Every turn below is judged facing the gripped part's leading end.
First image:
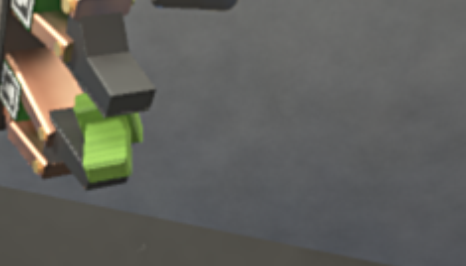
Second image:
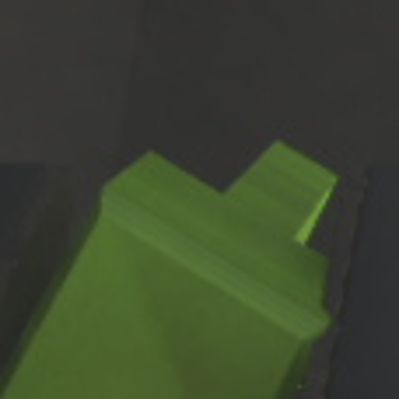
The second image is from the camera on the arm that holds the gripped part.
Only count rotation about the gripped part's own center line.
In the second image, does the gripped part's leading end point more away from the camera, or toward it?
away
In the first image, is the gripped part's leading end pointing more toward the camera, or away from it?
toward
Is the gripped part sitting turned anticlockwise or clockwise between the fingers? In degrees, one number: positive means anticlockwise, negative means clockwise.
+27
